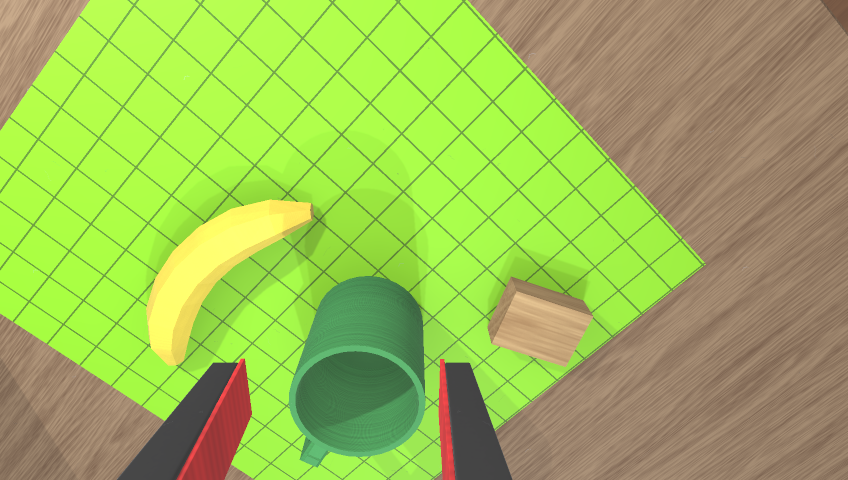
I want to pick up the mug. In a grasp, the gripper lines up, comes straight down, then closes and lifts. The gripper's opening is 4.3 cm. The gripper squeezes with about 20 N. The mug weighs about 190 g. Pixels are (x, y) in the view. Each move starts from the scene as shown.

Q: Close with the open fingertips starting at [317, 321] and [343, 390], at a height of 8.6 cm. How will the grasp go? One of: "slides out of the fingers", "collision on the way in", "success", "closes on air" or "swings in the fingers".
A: closes on air

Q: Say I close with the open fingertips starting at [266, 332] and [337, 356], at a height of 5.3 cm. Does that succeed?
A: Yes

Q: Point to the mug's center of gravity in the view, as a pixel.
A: [360, 361]
